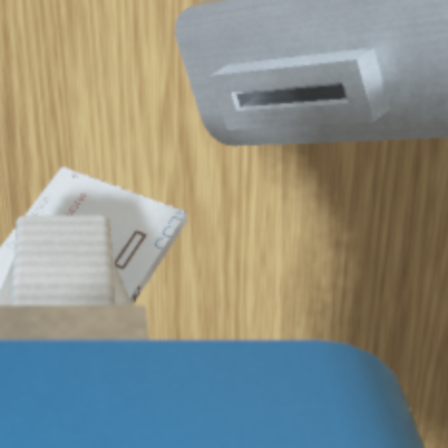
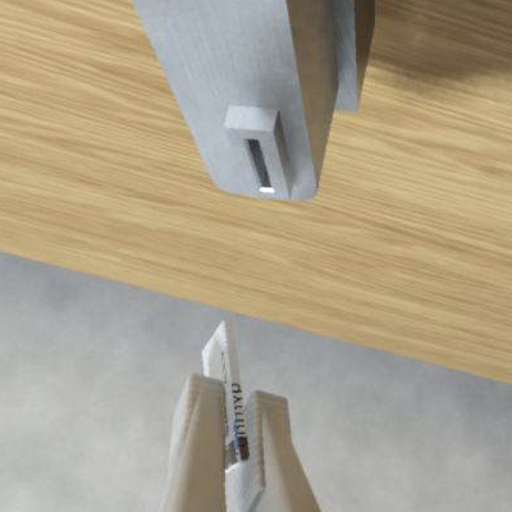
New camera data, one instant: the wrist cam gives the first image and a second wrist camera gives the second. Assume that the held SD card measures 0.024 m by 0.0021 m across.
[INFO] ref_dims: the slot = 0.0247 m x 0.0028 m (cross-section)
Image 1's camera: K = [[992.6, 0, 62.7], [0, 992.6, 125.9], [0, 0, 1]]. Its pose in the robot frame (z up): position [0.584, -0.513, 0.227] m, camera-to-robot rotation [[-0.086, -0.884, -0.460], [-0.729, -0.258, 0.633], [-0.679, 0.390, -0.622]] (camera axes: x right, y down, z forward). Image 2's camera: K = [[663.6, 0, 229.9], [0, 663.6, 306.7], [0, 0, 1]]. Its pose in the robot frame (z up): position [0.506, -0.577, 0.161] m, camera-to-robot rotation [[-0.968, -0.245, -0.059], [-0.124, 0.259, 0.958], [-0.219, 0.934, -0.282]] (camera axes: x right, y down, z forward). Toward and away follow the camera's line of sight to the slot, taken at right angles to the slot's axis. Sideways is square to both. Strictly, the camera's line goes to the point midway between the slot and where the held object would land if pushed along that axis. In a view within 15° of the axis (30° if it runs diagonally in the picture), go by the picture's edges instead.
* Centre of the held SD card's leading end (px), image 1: x=123, y=192
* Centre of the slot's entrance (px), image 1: x=287, y=97
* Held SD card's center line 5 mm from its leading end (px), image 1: x=108, y=213
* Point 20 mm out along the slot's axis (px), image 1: x=227, y=138
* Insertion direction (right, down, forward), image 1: [0.68, -0.39, 0.62]
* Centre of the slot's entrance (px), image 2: x=259, y=166
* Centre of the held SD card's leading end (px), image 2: x=216, y=335
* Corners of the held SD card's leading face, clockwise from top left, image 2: x=223, y=318, x=232, y=317, x=209, y=350, x=202, y=350
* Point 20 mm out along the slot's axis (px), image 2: x=243, y=236
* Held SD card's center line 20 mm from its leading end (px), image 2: x=225, y=416
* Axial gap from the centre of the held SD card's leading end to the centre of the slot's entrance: 45.7 mm
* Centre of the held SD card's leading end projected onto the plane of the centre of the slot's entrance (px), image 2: x=255, y=171
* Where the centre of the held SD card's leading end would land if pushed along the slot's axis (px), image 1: x=274, y=90
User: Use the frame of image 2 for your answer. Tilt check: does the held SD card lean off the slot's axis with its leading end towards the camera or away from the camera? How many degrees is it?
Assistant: 6° away
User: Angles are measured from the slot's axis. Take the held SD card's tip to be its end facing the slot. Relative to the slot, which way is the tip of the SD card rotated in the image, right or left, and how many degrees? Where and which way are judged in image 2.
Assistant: Left, 19 degrees
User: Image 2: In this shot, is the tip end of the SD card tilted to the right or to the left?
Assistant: It's tilted to the left.
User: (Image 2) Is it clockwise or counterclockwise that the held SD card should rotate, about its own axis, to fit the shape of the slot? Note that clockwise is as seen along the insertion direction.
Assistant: Counterclockwise
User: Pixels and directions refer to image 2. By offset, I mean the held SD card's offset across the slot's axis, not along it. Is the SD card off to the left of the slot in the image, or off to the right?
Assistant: It's off to the left.
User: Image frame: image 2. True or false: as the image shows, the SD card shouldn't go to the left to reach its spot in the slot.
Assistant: True
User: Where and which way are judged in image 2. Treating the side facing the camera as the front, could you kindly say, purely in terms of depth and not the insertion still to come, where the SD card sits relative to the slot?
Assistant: Behind it
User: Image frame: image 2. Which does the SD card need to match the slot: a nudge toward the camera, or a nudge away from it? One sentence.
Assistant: It needs a nudge toward the camera.
